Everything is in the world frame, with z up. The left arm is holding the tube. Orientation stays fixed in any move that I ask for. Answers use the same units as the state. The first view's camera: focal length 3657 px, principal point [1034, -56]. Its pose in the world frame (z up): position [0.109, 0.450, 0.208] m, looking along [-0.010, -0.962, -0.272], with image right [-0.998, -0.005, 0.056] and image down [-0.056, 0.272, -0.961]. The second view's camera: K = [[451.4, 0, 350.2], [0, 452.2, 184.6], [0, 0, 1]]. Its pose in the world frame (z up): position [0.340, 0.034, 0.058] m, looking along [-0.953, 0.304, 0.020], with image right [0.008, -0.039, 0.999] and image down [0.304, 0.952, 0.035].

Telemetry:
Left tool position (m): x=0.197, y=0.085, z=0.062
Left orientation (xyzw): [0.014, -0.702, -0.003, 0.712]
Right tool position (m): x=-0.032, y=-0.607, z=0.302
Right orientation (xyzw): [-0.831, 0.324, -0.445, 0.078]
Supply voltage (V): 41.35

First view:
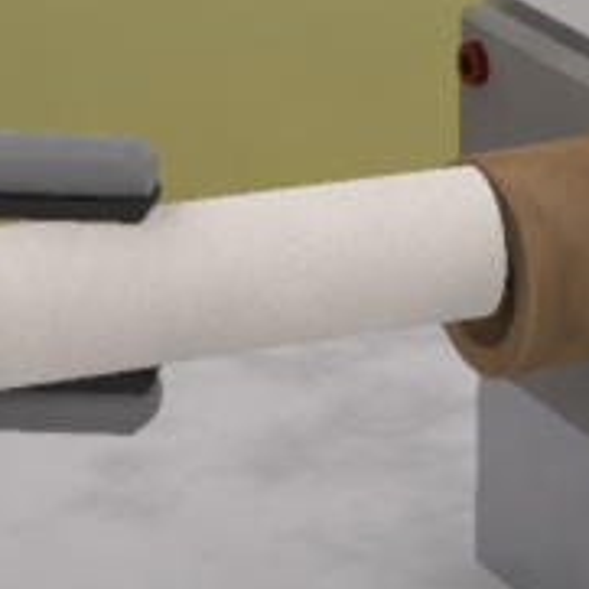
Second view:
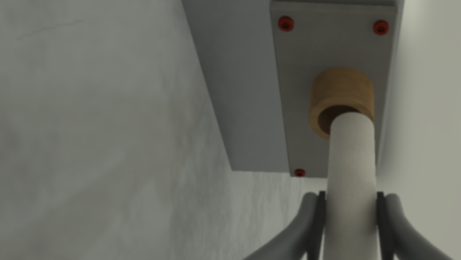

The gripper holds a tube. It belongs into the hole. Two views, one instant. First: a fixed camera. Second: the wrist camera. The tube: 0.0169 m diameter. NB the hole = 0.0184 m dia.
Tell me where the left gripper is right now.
x=0.197, y=0.085, z=0.062
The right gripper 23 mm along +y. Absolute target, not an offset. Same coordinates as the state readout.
x=-0.032, y=-0.584, z=0.302
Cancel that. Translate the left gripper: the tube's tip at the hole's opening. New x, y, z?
x=0.197, y=0.082, z=0.058
